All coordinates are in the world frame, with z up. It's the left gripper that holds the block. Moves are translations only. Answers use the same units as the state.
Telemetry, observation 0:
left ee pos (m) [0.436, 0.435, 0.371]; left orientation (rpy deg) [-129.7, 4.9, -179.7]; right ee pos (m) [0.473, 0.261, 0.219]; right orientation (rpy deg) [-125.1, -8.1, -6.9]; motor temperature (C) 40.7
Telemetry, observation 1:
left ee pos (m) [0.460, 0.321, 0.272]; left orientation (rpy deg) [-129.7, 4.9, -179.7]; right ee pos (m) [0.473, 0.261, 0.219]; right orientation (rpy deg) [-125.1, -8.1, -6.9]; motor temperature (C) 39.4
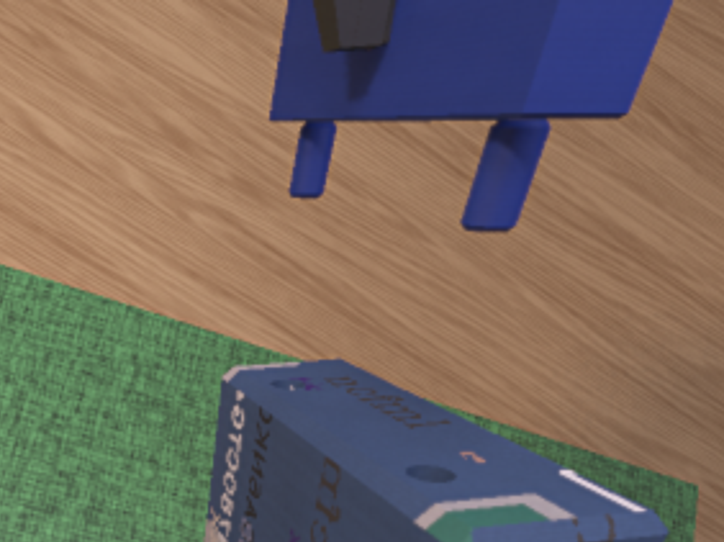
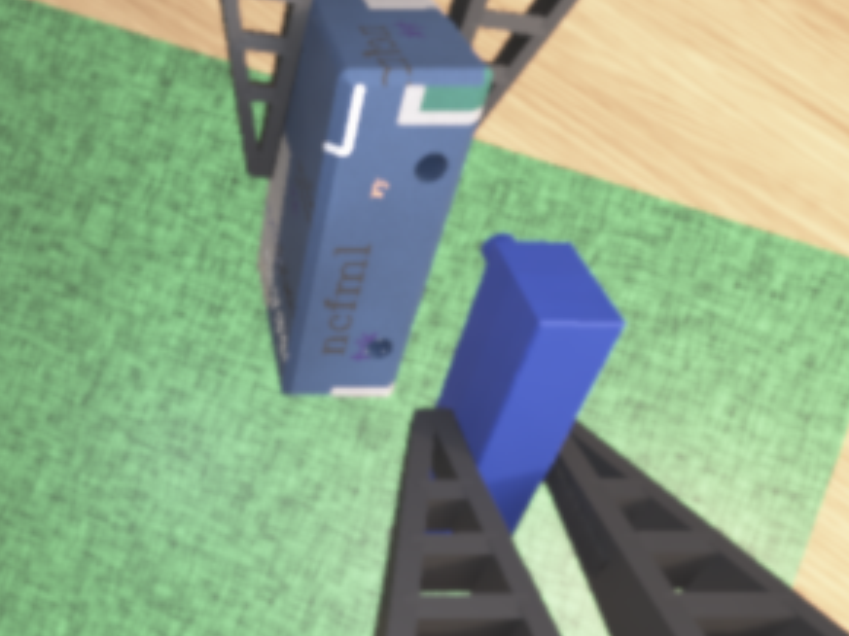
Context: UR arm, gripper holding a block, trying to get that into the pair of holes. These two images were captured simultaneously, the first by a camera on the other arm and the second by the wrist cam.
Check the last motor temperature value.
39.4 C
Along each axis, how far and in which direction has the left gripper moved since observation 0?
[0.024, -0.114, -0.099]
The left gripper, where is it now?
[0.460, 0.321, 0.272]
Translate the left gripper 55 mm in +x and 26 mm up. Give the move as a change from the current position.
[0.055, 0.000, 0.026]
